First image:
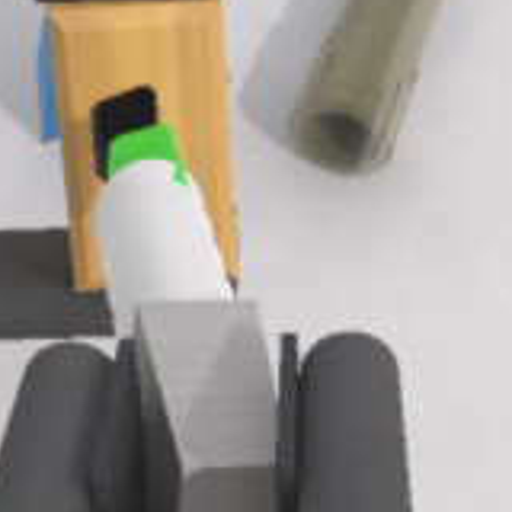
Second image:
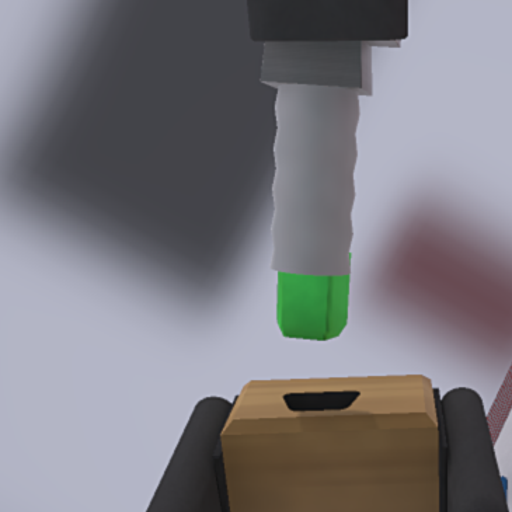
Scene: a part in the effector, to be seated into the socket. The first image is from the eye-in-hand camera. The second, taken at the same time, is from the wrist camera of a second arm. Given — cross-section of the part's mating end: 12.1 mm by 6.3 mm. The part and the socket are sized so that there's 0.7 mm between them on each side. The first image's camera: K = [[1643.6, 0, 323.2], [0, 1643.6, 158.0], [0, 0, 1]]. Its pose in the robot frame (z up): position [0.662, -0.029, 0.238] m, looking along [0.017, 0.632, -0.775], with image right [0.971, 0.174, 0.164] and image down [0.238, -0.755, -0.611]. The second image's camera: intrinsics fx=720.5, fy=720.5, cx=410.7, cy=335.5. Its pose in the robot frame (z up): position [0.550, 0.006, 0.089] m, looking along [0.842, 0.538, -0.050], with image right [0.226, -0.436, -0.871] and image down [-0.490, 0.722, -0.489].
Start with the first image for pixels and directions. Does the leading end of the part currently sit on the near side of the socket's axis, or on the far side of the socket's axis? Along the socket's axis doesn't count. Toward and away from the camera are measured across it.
Near side

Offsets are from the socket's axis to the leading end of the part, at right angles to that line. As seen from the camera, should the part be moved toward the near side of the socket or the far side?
far

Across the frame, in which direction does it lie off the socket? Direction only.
right

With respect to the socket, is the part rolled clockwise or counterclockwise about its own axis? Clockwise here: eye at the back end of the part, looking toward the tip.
Clockwise

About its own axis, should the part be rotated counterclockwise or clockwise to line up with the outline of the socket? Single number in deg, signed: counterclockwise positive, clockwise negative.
7.8

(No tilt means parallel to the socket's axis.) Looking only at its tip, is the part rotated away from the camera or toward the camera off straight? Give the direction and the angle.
Toward the camera, 5.4°

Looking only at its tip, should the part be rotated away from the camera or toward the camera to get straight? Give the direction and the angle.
Away from the camera, 5.4°

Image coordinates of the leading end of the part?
(135, 166)

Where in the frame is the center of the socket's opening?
(126, 141)

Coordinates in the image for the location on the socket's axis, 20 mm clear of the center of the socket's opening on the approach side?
(124, 213)

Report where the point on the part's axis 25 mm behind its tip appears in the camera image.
(168, 290)

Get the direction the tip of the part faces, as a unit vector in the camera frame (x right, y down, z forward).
[-0.22, -0.46, 0.86]

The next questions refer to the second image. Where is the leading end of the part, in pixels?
(307, 335)

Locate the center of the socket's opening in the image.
(320, 401)

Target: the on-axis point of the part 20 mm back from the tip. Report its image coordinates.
(313, 212)

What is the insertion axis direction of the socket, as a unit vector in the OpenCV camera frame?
[0.03, 0.94, 0.34]

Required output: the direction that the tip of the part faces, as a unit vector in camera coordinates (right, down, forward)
[-0.08, 0.97, 0.22]

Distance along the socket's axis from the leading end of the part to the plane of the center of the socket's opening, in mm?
11 mm

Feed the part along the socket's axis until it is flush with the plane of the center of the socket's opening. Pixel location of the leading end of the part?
(312, 398)

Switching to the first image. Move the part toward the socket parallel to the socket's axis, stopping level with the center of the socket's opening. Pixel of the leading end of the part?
(136, 128)

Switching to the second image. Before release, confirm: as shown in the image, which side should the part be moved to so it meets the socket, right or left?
Right

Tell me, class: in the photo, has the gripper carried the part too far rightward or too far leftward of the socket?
It has carried it too far leftward.
